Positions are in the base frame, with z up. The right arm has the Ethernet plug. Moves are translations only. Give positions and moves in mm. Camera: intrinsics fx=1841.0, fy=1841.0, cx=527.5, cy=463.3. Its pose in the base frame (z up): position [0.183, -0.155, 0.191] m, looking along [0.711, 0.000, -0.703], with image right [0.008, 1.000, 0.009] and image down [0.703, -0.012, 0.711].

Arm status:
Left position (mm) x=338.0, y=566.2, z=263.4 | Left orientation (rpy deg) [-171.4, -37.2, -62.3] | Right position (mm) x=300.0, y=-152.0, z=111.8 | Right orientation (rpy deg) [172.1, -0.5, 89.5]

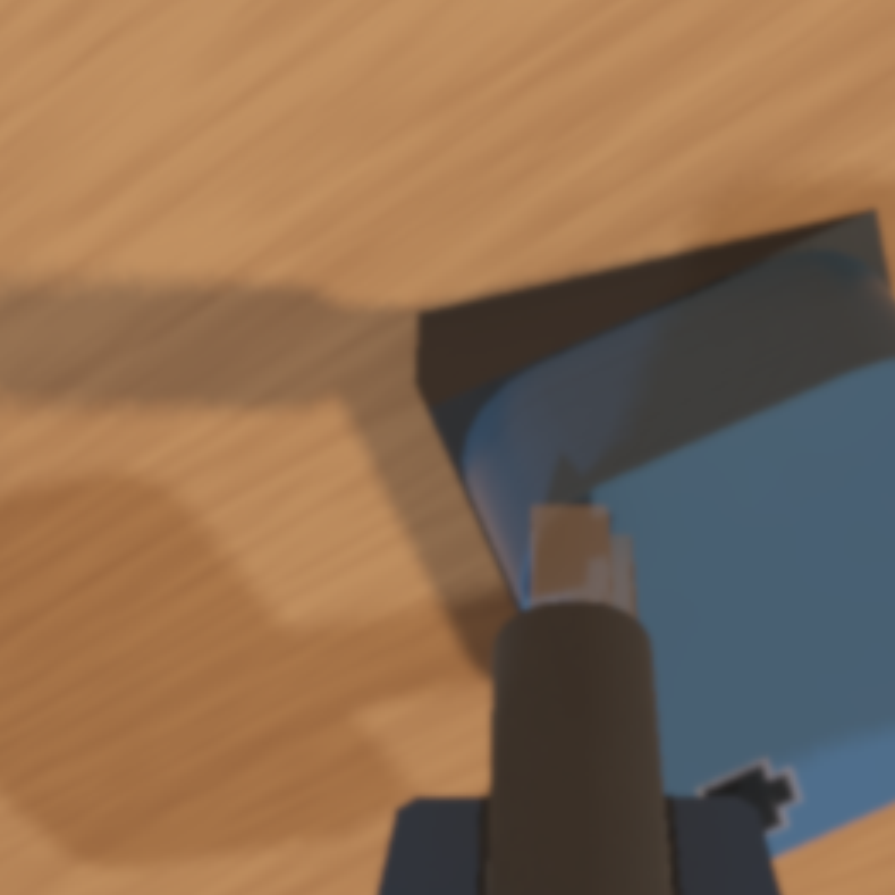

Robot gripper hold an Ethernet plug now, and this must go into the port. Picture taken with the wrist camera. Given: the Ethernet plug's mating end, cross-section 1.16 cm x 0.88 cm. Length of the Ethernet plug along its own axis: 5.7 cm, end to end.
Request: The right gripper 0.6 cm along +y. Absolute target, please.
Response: x=300.0, y=-146.0, z=111.8
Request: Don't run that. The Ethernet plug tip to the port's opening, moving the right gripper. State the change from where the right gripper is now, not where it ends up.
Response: x=45.0, y=19.2, z=-3.5
